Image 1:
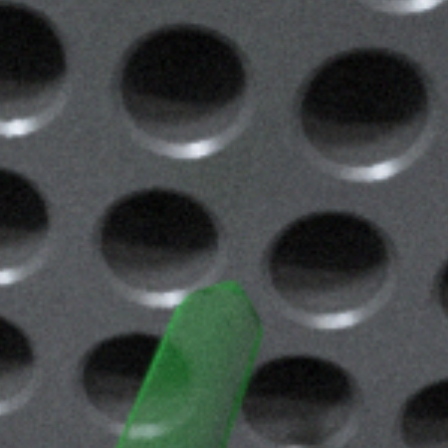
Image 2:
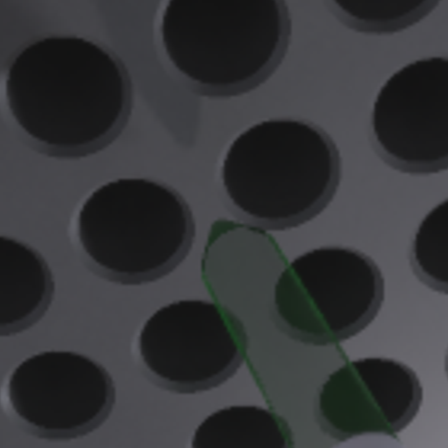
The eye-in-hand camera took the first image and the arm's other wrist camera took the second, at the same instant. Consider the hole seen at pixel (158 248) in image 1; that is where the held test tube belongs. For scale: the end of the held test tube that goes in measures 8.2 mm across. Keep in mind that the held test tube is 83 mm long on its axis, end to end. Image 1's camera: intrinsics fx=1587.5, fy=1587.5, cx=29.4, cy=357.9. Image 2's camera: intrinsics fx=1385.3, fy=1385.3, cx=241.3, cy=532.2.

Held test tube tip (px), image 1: [231, 290]
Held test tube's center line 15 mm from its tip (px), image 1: [201, 370]
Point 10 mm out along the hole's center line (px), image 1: [154, 302]
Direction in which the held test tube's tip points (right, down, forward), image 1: [0.28, -0.50, 0.82]
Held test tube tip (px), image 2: [220, 227]
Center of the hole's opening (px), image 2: [278, 174]
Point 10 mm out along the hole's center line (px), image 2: [291, 225]
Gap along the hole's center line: 5.8 mm
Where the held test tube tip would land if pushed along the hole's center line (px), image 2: [214, 198]
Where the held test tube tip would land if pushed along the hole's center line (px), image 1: [231, 258]
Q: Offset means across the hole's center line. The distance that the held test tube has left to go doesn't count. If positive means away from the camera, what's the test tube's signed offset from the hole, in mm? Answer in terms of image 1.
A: +0.9 mm
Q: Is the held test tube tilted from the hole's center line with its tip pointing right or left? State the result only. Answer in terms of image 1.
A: Right
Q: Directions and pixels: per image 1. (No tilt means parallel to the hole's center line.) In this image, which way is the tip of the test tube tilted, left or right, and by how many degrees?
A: Right, 10 degrees
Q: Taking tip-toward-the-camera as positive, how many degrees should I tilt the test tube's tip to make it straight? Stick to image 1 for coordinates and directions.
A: 3 degrees
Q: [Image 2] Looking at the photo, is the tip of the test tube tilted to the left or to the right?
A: To the left.
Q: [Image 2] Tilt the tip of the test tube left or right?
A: Right
